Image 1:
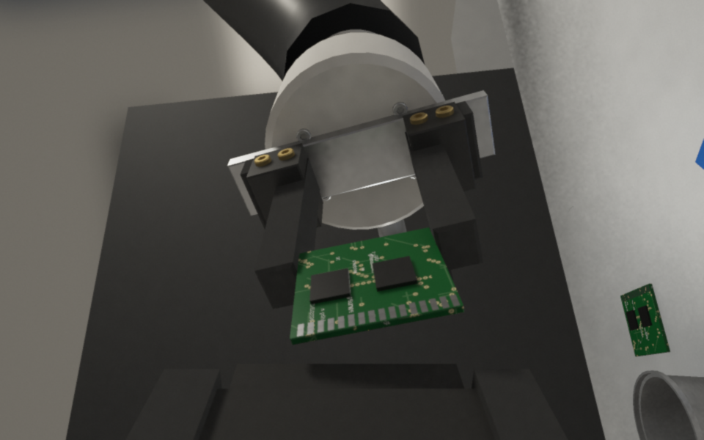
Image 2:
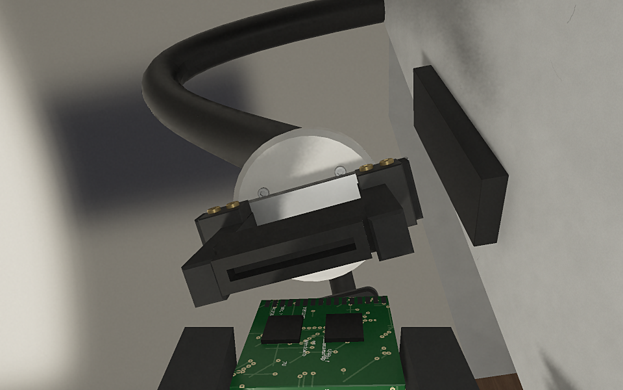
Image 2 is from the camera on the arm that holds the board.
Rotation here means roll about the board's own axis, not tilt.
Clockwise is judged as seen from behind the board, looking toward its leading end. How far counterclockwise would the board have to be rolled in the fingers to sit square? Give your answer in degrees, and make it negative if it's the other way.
-4

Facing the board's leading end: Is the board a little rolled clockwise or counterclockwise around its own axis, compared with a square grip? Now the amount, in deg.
4 degrees clockwise

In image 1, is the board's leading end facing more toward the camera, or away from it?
Toward
